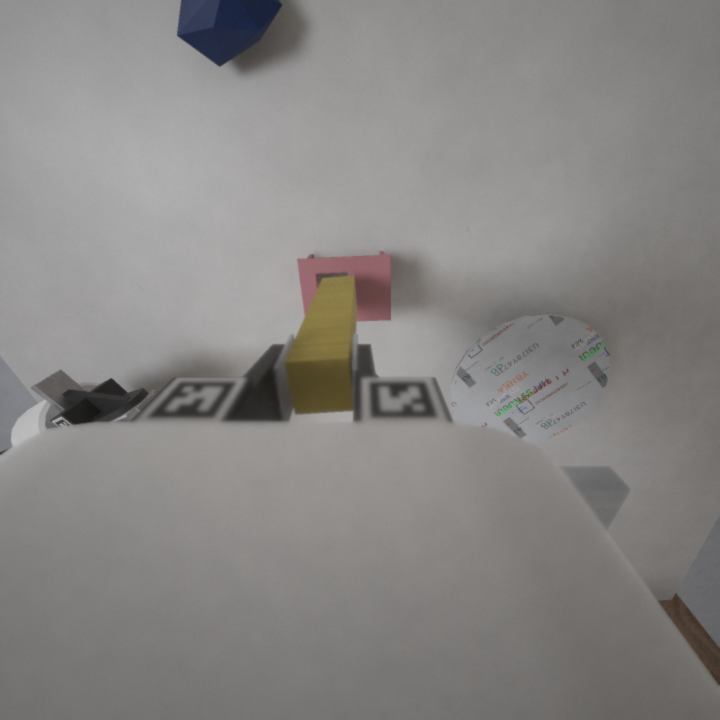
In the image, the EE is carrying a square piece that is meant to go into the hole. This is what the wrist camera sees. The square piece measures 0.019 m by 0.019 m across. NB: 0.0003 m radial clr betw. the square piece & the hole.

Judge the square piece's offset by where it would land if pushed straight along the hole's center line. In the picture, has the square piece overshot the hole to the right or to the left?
It has overshot to the right.
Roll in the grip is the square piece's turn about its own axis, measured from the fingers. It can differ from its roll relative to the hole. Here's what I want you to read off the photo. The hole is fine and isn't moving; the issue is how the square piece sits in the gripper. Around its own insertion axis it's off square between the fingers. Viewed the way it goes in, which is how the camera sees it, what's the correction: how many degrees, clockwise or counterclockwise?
4 degrees clockwise
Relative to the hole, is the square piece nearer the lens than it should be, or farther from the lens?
Nearer
